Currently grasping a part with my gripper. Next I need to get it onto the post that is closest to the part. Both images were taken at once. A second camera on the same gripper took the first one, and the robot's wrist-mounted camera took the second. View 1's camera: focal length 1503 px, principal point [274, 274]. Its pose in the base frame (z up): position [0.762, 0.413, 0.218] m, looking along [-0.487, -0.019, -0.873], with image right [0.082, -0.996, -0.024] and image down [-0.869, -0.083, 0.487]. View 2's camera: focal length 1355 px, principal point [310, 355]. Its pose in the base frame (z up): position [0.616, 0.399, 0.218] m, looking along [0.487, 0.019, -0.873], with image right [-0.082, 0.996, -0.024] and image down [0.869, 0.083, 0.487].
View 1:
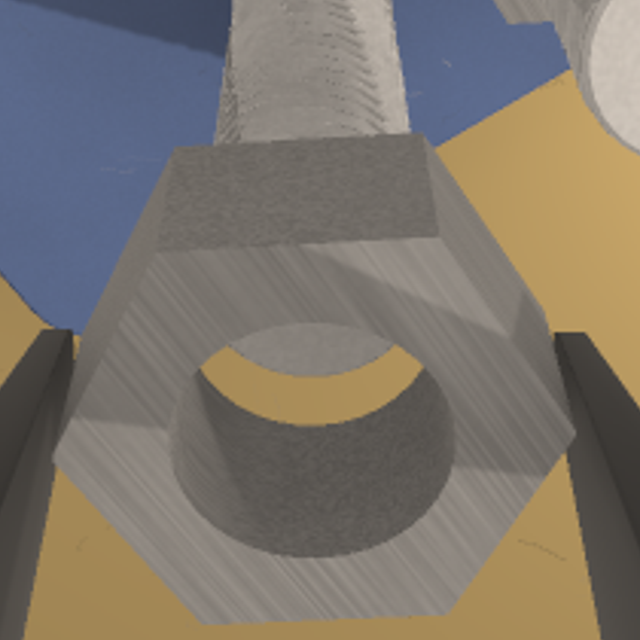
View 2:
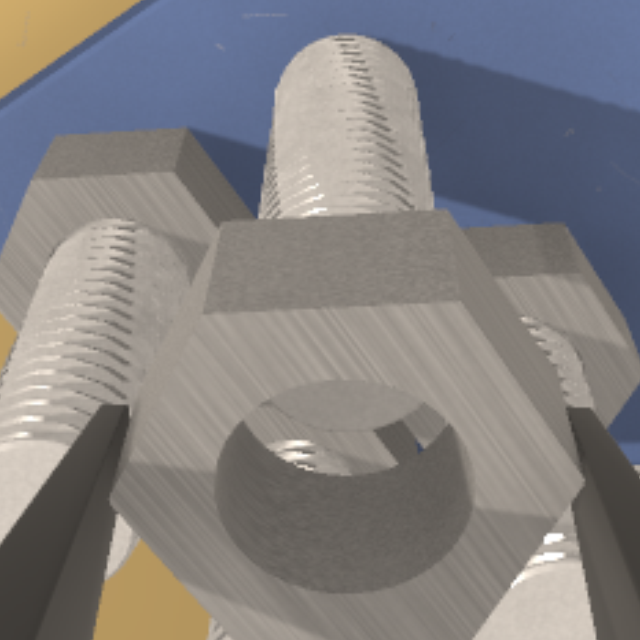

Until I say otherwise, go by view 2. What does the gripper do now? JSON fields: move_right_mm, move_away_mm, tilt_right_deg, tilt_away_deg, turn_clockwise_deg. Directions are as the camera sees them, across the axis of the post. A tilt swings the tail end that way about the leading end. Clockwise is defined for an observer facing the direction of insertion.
{"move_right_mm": 0.0, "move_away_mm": 0.0, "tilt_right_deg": 0, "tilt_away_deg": 0, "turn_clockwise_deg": 0}
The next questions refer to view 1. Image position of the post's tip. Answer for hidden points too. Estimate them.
[311, 284]
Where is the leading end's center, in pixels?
[311, 321]
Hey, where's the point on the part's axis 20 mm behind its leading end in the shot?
[311, 443]
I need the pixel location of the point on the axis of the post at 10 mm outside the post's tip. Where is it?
[310, 336]
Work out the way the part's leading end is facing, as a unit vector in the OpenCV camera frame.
[0.02, -0.49, 0.87]
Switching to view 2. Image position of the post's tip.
[345, 348]
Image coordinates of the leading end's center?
[345, 381]
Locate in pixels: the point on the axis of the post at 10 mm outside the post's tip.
[345, 394]
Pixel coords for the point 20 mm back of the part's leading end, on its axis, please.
[344, 489]
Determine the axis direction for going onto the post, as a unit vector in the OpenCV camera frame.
[0.02, -0.49, 0.87]
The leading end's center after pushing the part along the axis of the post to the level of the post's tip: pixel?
[345, 348]
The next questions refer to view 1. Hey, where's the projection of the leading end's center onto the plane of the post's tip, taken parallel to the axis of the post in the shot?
[311, 284]
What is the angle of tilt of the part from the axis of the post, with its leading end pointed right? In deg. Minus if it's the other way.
0
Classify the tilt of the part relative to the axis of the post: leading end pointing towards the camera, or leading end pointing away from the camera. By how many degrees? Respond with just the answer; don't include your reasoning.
0 degrees
